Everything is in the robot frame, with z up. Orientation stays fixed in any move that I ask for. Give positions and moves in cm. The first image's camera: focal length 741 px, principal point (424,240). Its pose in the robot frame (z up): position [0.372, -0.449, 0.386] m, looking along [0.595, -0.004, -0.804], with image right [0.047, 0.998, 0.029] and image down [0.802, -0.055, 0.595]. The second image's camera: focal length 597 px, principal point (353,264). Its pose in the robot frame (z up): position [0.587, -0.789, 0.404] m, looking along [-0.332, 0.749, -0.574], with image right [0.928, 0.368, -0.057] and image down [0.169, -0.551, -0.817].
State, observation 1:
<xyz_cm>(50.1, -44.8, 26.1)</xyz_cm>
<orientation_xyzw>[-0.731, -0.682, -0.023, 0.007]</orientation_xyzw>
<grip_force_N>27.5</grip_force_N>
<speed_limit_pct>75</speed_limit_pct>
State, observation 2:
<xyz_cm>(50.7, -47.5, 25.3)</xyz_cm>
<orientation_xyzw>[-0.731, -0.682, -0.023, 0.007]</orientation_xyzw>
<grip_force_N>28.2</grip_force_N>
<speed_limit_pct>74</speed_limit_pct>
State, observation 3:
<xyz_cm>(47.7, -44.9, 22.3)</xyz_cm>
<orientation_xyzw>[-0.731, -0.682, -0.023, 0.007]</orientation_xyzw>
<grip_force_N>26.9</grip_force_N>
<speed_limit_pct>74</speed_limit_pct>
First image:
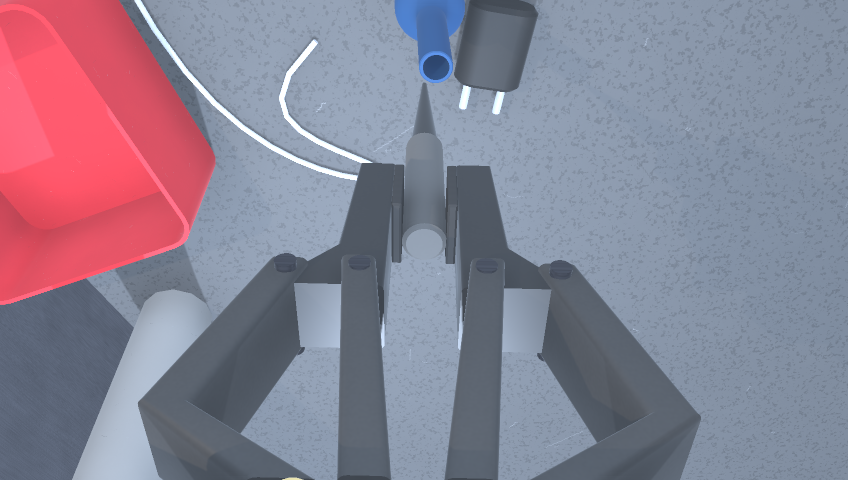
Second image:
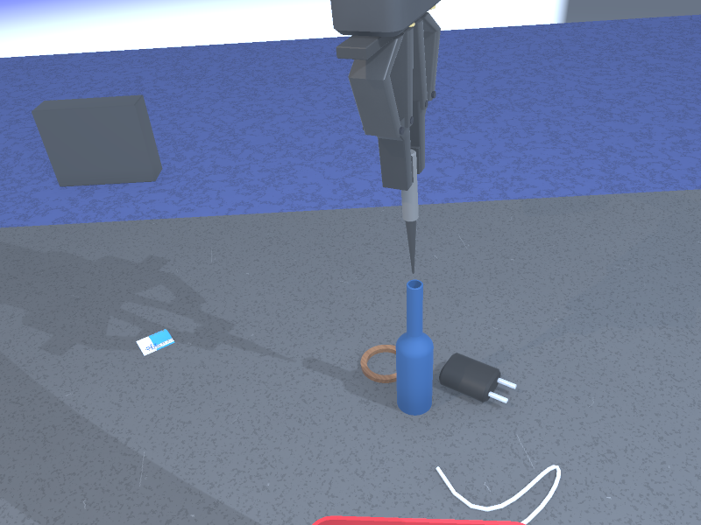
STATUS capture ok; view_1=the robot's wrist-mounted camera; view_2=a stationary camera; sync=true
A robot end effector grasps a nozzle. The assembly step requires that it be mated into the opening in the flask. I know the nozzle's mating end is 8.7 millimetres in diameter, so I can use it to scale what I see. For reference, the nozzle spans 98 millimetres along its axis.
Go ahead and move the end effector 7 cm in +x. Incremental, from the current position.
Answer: (7.0, 0.0, 0.0)
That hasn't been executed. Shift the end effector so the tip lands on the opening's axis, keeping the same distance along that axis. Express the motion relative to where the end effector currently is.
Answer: (0.0, 0.5, 0.0)
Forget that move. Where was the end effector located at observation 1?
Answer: (50.1, -44.8, 26.1)
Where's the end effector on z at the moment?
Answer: 22.3 cm
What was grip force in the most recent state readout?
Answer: 26.9 N
